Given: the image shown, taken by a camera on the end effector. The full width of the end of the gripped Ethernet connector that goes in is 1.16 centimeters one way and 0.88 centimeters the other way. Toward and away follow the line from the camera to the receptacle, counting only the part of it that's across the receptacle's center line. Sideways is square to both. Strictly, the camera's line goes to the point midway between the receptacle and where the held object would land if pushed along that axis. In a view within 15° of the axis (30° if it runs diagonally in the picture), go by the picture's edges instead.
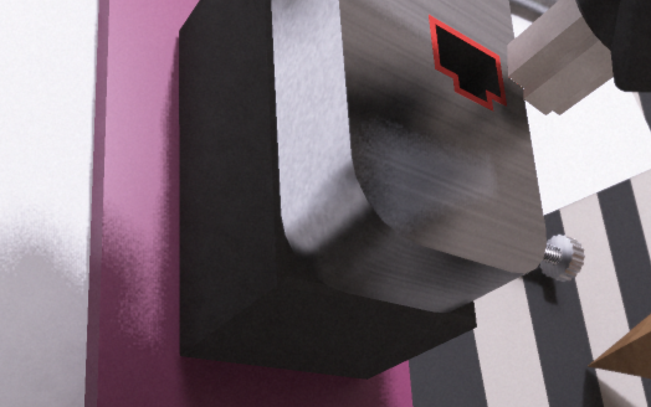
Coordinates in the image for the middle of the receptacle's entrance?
(469, 62)
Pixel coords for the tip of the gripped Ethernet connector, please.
(532, 81)
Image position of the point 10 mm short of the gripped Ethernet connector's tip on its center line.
(582, 42)
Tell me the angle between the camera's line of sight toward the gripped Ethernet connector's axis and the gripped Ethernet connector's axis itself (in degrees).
63
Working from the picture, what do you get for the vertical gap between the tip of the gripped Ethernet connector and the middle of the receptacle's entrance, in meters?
0.002
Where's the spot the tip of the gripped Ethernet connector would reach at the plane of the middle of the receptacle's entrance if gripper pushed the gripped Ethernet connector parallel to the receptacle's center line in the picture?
(522, 89)
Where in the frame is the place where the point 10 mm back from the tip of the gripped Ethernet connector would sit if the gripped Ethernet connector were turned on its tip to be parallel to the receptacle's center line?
(582, 44)
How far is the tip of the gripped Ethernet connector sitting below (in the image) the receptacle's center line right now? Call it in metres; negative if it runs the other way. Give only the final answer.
0.008
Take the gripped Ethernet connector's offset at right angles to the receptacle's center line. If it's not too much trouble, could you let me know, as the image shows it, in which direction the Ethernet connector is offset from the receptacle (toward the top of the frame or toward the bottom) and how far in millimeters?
Toward the bottom of the frame, 8 mm
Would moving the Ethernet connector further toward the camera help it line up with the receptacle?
Yes
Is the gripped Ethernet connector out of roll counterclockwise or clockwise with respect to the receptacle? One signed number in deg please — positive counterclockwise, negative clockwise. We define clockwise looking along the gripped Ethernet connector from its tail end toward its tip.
-11
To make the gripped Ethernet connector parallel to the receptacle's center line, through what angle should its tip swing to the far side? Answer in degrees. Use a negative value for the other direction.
1
